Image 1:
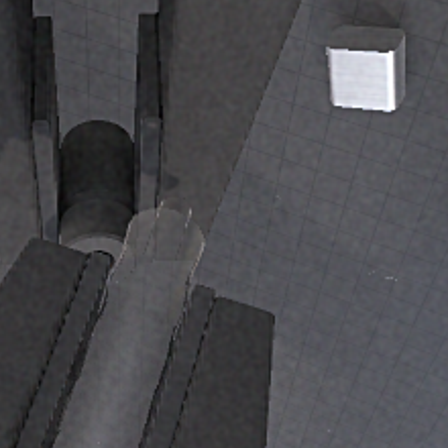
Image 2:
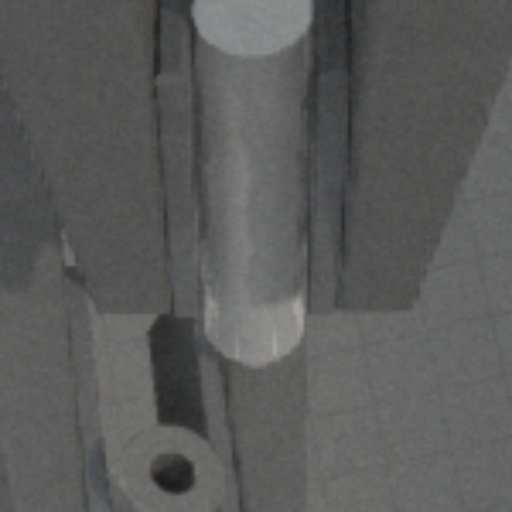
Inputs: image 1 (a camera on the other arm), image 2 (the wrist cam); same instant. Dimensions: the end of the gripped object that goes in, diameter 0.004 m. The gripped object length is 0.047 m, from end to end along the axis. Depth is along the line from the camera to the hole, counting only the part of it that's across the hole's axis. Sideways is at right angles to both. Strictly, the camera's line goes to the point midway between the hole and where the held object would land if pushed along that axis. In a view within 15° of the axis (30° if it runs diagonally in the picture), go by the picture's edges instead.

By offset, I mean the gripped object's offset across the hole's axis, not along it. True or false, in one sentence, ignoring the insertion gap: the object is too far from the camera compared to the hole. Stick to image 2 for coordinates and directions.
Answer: True, it is too far from the camera.
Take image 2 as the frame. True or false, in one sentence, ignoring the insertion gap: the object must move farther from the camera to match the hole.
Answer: False, it must not move farther from the camera.
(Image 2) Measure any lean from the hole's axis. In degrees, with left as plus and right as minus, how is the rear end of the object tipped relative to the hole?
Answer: +15°
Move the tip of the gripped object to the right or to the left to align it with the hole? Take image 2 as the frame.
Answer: Left
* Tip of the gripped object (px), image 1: (176, 207)
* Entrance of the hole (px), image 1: (98, 262)
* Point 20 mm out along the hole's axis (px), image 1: (99, 383)
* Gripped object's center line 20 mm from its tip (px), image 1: (136, 325)
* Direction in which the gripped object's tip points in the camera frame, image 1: [0.30, -0.79, 0.54]
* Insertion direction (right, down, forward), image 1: [0.02, -0.85, 0.53]
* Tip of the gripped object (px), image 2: (254, 351)
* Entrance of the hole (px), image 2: (173, 472)
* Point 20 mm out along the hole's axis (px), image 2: (229, 368)
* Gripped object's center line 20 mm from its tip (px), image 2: (253, 231)
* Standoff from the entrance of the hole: 1.9 mm
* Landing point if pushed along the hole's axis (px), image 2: (249, 361)
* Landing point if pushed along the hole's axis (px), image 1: (175, 196)
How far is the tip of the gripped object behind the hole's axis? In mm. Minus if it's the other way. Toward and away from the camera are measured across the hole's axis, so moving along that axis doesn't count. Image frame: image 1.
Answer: -11.5
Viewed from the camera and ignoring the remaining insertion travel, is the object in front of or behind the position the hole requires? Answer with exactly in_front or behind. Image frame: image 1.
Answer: in_front
